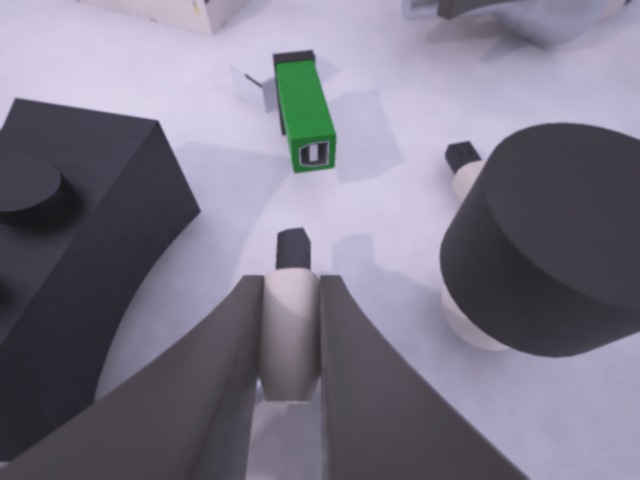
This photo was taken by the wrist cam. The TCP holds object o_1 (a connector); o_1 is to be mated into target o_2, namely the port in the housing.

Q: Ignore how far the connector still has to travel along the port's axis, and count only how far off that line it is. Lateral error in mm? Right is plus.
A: -10.1 mm
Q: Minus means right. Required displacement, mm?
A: -10.1 mm
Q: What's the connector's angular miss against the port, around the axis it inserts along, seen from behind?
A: 13.8 degrees counterclockwise
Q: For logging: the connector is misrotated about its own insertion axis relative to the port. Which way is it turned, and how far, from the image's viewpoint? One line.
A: counterclockwise 13.8 degrees
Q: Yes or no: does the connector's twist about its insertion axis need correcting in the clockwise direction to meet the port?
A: Yes
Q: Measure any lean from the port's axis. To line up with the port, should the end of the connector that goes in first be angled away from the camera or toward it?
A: away
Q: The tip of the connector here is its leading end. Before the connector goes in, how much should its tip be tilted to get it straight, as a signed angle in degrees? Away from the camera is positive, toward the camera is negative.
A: +2.6°
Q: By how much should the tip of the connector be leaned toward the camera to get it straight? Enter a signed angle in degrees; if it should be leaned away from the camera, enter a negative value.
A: -2.6°
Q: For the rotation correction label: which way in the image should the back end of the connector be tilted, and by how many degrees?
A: Right, 10.3°
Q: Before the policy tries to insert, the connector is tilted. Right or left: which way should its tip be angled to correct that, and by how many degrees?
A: Left, 10.3 degrees
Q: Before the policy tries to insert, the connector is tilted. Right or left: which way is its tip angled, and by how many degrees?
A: Right, 10.3 degrees
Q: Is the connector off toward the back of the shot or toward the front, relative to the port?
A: Toward the back
